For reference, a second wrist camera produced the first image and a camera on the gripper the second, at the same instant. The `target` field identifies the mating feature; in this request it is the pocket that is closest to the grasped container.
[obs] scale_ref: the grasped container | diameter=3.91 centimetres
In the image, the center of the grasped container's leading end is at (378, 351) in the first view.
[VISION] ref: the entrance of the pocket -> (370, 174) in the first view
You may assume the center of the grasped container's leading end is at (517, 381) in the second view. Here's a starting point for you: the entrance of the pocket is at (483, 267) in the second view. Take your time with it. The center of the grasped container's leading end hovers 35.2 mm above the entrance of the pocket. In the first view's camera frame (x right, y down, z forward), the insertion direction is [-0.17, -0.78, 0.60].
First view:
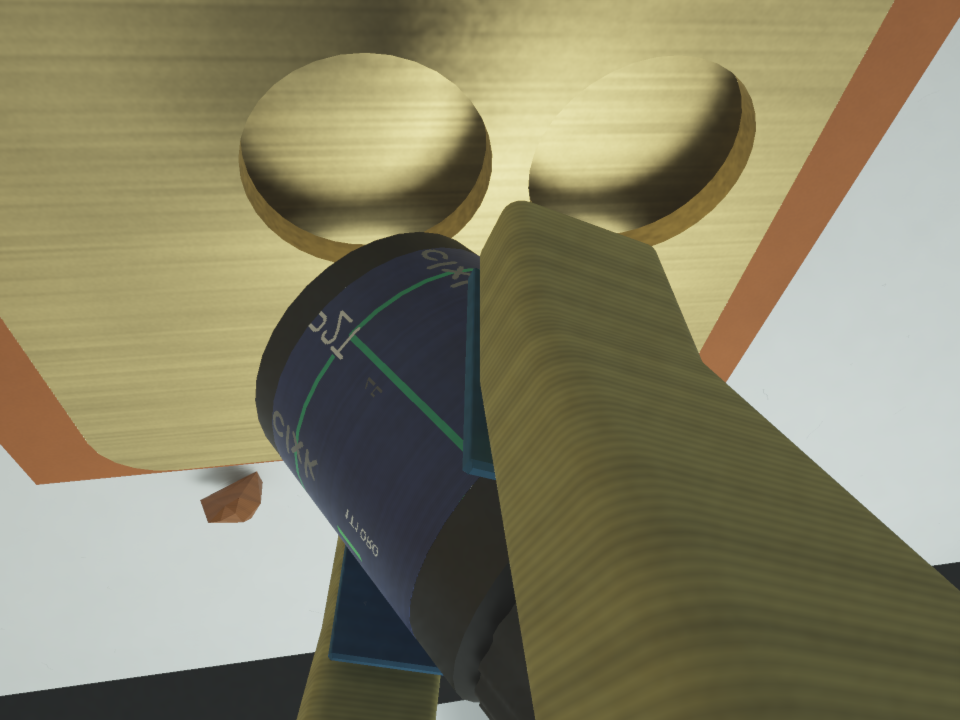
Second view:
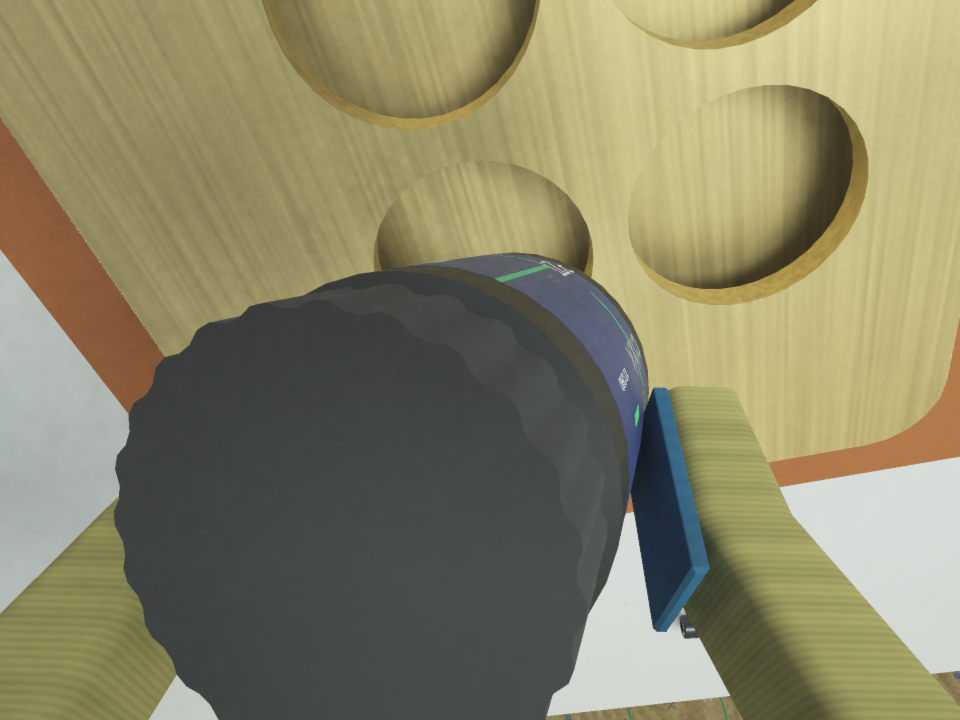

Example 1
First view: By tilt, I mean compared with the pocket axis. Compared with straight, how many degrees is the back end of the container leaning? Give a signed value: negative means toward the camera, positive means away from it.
-10°
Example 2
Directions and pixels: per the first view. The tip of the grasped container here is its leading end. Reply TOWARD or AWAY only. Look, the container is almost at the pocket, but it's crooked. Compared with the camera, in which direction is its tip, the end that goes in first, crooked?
AWAY
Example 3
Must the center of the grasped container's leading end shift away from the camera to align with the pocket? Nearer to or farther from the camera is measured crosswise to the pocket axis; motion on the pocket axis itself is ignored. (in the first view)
no
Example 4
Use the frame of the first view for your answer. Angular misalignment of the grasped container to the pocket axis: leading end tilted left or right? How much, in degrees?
left, 29°
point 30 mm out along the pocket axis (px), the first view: (384, 301)
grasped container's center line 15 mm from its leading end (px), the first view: (440, 410)
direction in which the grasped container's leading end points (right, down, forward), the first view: [-0.63, -0.53, 0.57]
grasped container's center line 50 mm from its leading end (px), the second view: (371, 516)
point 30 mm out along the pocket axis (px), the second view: (484, 360)
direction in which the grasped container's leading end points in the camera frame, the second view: [0.29, -0.19, 0.94]
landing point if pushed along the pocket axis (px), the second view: (509, 268)
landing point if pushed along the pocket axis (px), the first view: (363, 197)
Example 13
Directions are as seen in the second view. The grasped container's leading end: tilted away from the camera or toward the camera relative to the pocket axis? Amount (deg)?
away, 26°
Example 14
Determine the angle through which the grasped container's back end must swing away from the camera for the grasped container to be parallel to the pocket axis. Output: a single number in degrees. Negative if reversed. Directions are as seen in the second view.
26
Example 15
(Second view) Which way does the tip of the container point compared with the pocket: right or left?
Right
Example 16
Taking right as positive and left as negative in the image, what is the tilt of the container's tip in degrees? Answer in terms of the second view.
16°
